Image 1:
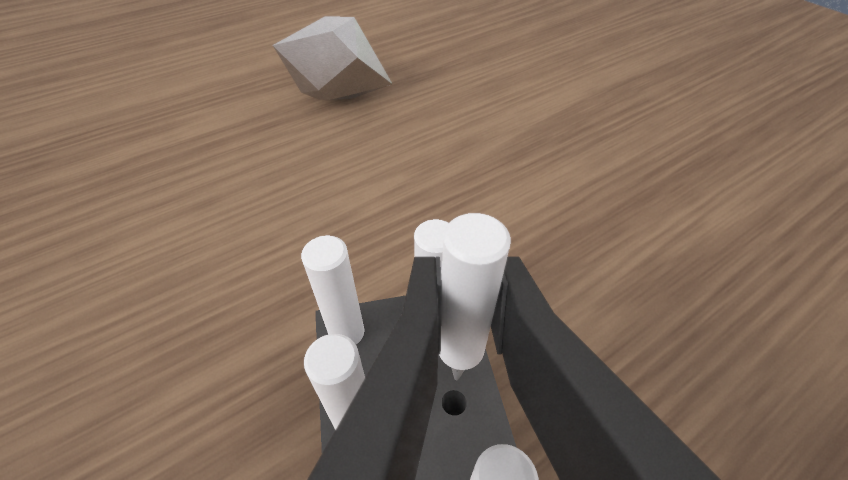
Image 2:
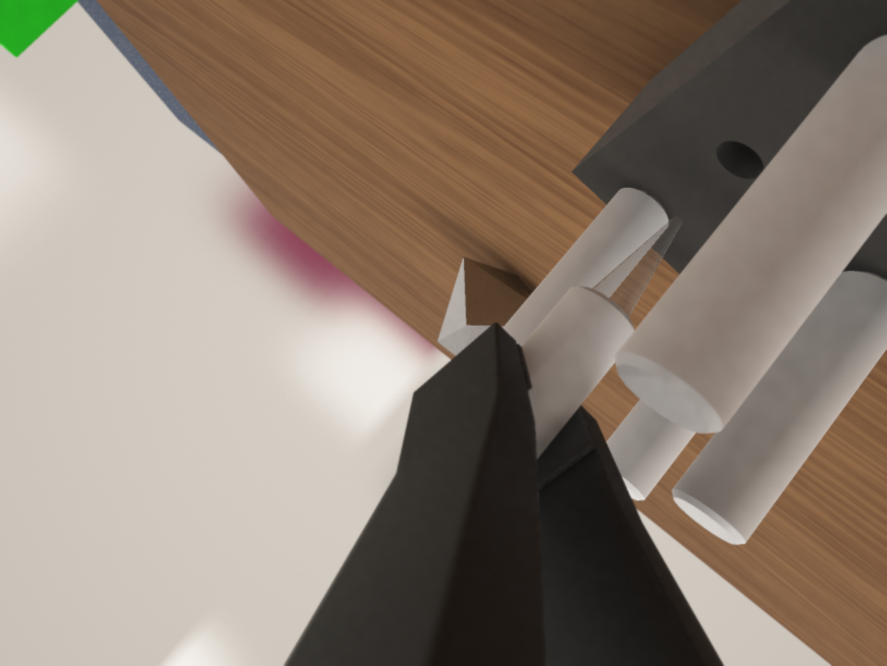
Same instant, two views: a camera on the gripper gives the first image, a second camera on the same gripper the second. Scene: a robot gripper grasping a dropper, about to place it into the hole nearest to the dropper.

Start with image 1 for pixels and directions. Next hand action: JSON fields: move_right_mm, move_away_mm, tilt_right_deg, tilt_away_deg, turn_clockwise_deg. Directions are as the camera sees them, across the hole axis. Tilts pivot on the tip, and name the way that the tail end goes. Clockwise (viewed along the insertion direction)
{"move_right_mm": 0.4, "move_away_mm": -3.2, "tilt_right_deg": 0, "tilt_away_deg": 0, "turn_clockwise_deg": 0}
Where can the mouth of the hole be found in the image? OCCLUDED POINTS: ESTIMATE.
(454, 402)
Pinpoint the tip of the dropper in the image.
(456, 377)
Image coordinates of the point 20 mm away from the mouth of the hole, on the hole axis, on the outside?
(457, 380)
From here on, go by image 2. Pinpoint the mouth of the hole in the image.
(739, 160)
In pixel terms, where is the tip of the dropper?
(678, 219)
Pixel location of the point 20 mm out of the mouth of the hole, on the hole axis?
(672, 242)
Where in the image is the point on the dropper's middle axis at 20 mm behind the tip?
(610, 302)
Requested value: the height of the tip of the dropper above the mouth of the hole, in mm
14.3
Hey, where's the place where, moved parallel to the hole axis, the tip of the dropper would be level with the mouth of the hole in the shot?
(725, 162)
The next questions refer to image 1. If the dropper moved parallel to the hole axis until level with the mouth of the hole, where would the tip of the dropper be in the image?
(454, 393)
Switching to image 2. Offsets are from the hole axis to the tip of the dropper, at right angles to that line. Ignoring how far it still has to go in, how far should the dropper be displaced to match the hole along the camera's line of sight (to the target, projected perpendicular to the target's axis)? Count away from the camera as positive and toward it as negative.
-2.8 mm
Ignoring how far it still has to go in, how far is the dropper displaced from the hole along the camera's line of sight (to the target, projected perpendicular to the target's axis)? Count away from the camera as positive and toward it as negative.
+2.8 mm
